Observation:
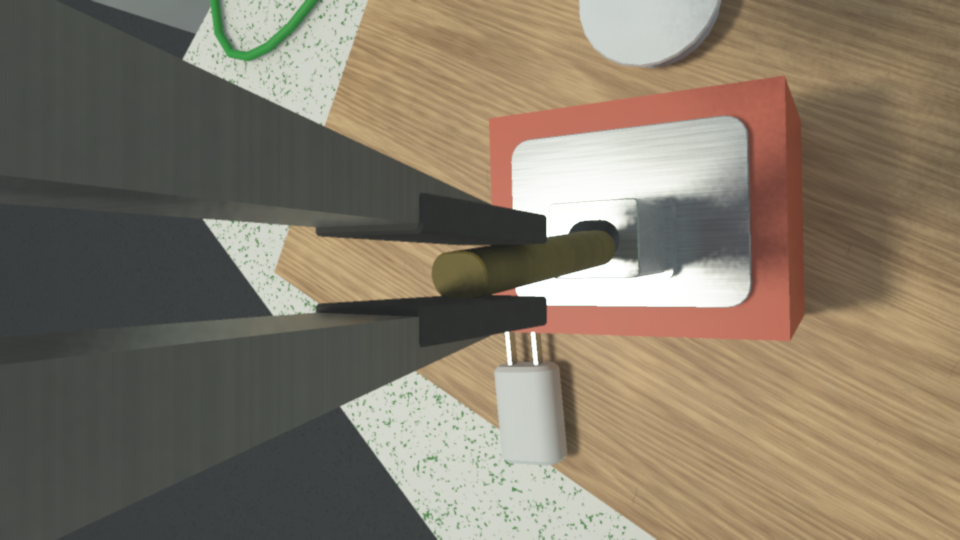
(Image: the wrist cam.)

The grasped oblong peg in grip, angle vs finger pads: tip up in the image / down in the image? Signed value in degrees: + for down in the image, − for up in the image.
-7

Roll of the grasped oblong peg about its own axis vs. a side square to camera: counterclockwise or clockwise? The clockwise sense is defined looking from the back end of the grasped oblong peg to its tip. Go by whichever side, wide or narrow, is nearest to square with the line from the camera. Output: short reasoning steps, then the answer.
Across its tip, its midline runs from (591, 230) to (592, 265)
Square to the camera, that would run from (588, 231) to (595, 265)
So it's rolled about 10° clockwise
So: Clockwise

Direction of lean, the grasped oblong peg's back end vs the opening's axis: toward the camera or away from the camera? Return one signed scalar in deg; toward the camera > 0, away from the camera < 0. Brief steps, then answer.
If it were straight, the grasped oblong peg would be seen about 19° from end-on
It's seen about 26° from end-on
Its back end leans 26 - 19 = 7° away from the camera, so its tip points toward the camera
So: -7

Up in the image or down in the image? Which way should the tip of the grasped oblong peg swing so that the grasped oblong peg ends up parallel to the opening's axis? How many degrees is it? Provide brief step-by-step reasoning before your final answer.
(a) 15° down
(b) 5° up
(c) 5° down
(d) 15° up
Tip at (591, 248)
50 mm back along its center line: (473, 272)
If it were straight, that would be at (498, 250)
The difference has a component of 22.3 px down in the image
At about 5.49 px/mm, that's 22.3 / 5.49 = 4.1 mm
Its back end leans asin(4.1 / 50) = 5° that way, so its tip points up in the image
So: c

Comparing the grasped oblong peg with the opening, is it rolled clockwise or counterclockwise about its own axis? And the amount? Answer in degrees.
Clockwise, 1°

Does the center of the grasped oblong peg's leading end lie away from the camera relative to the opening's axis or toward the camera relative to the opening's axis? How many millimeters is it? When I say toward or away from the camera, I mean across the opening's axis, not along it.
Toward, 2.9 mm
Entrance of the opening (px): (592, 239)
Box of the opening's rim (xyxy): [567, 219, 619, 259]
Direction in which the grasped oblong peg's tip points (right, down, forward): [0.57, -0.12, 0.81]
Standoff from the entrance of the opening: 8.8 mm
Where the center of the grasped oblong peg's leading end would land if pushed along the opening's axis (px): (603, 247)
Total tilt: 8°
